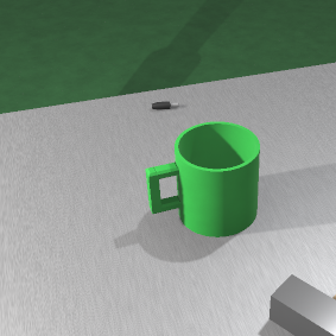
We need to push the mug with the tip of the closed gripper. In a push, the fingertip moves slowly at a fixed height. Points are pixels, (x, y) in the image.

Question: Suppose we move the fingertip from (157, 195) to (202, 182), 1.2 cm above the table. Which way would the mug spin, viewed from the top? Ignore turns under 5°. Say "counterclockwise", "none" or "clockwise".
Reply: clockwise
